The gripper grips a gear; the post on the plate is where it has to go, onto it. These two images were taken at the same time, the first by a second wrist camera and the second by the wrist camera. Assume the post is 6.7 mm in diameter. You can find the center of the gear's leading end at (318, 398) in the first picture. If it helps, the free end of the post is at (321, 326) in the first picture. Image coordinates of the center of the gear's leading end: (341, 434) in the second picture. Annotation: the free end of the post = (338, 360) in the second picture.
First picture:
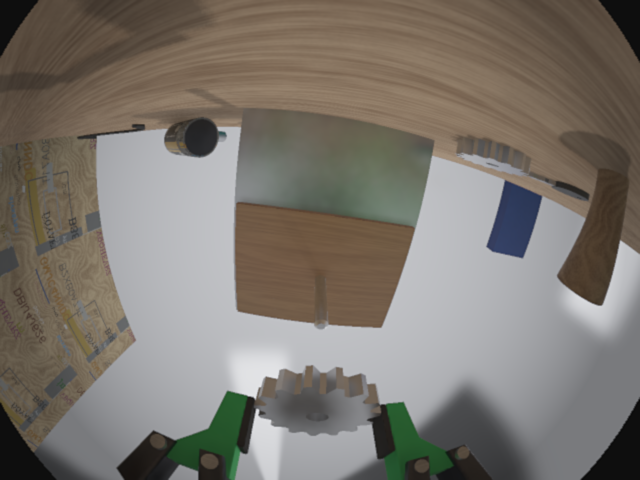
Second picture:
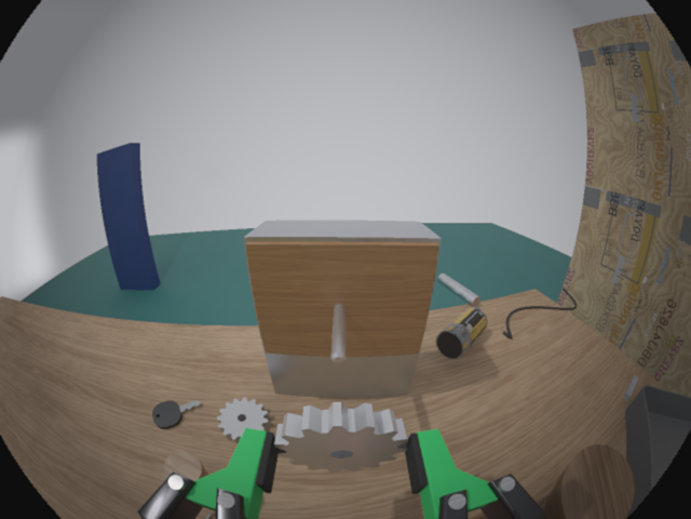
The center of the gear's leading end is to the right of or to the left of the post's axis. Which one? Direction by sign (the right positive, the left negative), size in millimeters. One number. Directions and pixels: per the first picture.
-1.5
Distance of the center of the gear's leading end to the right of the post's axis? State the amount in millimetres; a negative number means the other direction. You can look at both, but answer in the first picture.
-1.5
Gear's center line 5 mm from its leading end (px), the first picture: (317, 410)
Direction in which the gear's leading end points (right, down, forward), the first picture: [0.03, -0.31, 0.95]
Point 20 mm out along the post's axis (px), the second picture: (337, 396)
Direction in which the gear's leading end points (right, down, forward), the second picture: [-0.04, -0.34, 0.94]
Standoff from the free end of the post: 37.3 mm
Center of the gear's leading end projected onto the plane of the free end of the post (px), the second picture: (341, 358)
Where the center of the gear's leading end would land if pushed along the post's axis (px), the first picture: (318, 327)
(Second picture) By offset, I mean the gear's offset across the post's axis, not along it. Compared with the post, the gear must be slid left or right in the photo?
Left
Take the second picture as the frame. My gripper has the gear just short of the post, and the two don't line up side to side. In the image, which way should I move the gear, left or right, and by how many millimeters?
Left, 1.3 mm
